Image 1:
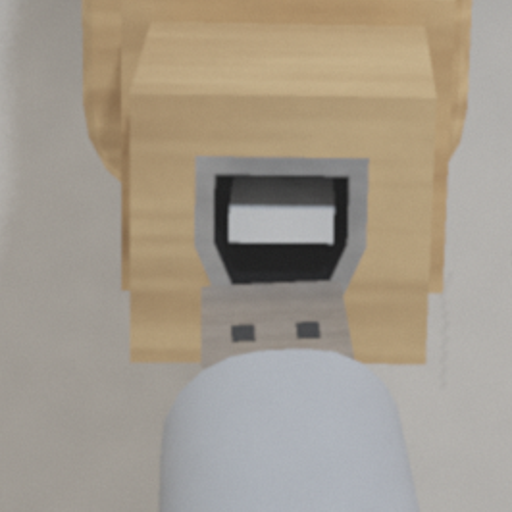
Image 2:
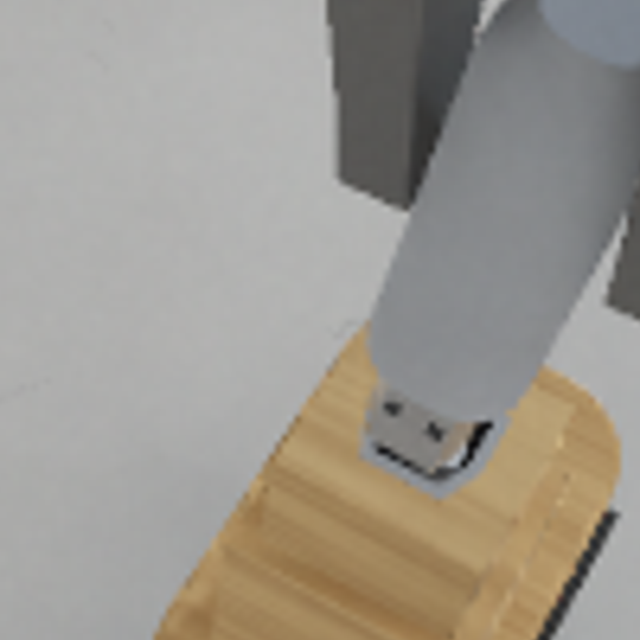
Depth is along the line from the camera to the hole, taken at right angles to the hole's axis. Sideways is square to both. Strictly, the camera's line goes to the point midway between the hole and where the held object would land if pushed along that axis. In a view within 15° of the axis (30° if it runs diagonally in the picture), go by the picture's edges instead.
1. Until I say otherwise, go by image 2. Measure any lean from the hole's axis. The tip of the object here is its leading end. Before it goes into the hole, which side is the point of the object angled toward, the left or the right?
It's angled toward the left.
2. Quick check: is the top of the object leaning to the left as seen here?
No.
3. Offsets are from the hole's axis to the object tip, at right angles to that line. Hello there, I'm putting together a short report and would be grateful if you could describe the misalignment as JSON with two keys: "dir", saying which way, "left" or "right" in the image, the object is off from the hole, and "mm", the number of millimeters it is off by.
{"dir": "left", "mm": 1.1}
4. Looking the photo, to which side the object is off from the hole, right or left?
Left
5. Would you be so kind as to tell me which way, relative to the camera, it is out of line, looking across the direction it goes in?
Toward the camera
